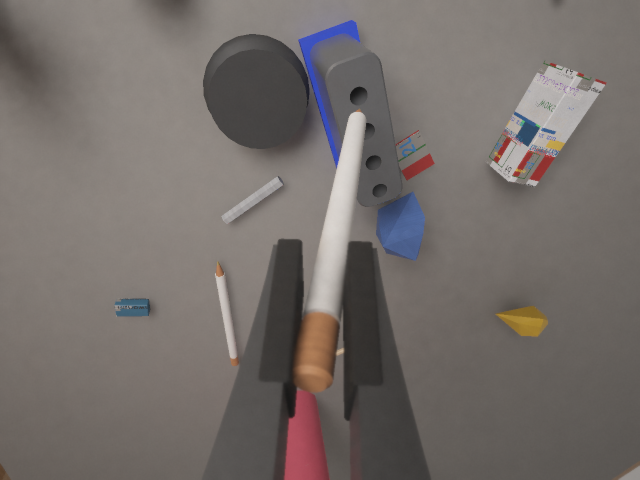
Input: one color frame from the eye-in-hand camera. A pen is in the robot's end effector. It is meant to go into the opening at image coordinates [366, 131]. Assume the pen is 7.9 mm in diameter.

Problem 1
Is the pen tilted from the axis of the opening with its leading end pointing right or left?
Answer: right

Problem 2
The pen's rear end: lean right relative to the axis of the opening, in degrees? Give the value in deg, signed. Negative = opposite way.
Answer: -18

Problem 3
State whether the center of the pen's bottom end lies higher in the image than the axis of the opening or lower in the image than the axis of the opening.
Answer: higher

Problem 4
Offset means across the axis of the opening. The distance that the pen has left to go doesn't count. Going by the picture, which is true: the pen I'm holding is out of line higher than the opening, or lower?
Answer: higher

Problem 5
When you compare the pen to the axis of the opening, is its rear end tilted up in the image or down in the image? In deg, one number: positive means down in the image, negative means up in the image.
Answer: 1

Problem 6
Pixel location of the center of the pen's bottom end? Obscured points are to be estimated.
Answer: x=359, y=109

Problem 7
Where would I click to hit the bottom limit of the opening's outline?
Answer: x=365, y=139

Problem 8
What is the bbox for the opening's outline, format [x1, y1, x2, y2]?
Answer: [358, 123, 374, 139]

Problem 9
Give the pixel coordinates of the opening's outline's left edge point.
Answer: x=358, y=132

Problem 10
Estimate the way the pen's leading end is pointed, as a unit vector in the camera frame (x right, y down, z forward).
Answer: [0.14, -0.62, 0.77]

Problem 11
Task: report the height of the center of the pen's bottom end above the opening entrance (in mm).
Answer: 13

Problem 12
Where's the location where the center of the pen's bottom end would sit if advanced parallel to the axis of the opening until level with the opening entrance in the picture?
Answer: x=352, y=100
